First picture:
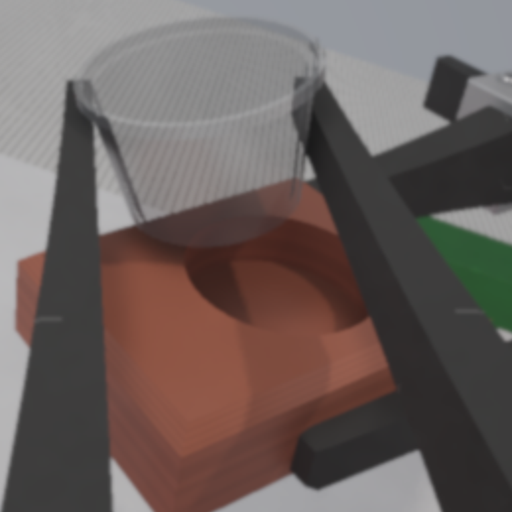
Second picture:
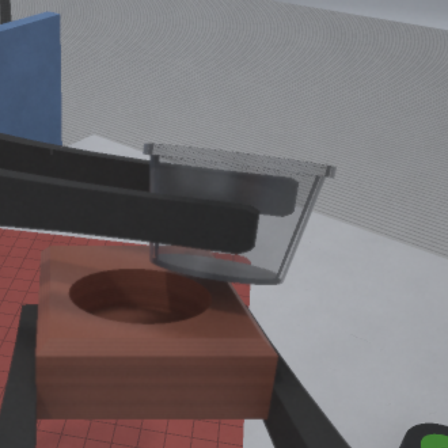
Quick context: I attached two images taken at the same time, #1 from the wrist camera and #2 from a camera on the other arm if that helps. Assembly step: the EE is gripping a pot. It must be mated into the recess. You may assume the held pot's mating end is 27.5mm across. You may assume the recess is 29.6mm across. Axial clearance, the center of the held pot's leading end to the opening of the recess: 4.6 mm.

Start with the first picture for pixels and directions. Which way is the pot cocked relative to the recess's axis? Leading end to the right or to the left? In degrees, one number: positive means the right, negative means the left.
13
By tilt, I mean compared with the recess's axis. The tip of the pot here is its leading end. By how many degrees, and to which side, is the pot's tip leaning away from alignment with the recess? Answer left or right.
13 degrees, right
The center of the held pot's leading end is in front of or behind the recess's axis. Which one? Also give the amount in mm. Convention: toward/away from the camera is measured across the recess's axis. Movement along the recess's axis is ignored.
Behind, 10 mm
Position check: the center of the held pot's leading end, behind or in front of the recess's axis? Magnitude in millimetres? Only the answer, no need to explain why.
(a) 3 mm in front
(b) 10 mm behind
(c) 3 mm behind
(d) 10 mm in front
b
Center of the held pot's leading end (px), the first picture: (213, 195)
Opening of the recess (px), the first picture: (281, 270)
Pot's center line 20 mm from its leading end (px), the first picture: (199, 84)
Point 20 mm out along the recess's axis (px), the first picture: (304, 155)
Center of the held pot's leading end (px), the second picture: (215, 270)
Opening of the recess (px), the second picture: (139, 293)
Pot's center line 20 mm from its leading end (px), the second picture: (234, 171)
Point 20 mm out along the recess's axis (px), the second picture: (145, 199)
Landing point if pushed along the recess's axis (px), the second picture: (212, 290)
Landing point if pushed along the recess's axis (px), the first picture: (210, 219)
